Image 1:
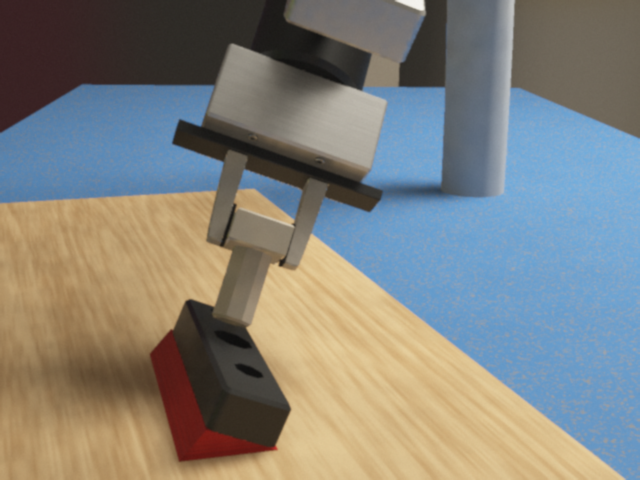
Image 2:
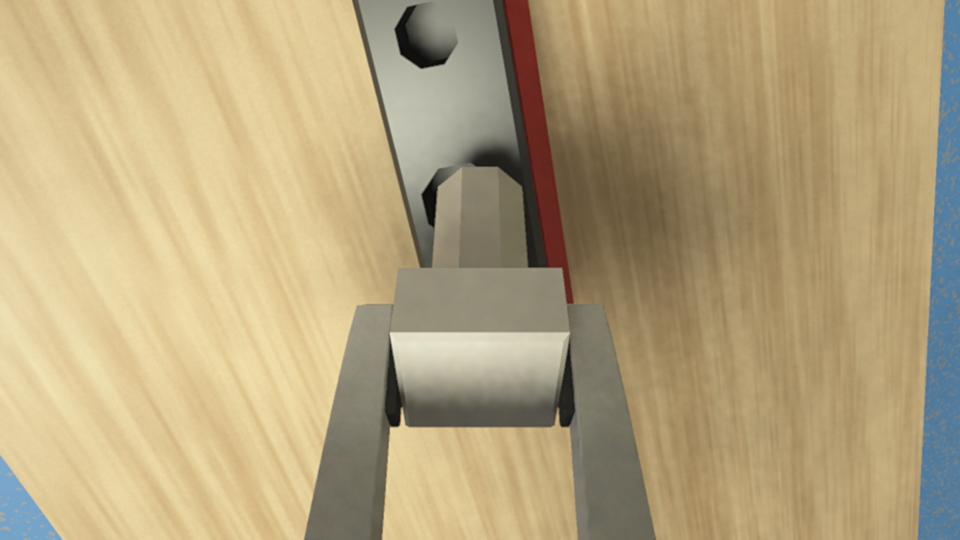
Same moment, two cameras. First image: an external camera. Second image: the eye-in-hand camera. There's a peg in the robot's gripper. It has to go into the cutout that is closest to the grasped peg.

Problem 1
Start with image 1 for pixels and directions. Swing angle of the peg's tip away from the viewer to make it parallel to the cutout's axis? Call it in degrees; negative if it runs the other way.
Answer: +21.2

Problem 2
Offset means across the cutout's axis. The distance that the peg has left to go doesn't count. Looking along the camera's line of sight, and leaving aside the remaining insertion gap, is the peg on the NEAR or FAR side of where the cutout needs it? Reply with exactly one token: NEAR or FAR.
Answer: NEAR

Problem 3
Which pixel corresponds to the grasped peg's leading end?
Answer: (230, 322)

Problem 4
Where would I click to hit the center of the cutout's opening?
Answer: (233, 339)

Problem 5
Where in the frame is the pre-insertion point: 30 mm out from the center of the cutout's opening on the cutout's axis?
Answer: (257, 281)

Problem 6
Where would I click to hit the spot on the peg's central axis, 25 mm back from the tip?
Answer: (246, 271)

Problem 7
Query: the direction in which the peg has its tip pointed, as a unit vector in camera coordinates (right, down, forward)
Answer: [-0.28, 0.93, -0.22]

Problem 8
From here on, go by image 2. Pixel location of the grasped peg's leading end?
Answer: (479, 196)

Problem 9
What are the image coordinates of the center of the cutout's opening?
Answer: (462, 203)

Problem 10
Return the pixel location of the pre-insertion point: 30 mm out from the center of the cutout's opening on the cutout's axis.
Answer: (449, 251)

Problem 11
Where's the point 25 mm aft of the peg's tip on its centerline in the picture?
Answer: (479, 278)

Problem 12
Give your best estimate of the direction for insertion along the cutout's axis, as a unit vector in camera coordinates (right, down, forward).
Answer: [0.06, -0.41, 0.91]

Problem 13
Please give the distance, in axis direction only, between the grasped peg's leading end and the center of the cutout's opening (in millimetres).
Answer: 8.7 mm

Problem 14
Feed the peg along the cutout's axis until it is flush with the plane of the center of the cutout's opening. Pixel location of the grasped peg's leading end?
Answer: (482, 185)

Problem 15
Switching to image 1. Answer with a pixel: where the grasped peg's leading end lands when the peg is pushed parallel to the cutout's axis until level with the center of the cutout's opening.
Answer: (223, 338)

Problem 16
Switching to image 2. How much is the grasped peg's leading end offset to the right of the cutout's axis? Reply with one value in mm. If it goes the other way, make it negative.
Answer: +3.7

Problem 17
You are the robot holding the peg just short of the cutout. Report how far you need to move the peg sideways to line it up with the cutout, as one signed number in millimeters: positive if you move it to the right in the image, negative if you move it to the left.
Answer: -3.7 mm

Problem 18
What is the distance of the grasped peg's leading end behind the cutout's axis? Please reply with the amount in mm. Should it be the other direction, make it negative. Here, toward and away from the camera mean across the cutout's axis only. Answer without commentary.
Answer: -5.3

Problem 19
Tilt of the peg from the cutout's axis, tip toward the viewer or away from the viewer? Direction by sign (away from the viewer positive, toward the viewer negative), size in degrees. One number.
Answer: -20.6
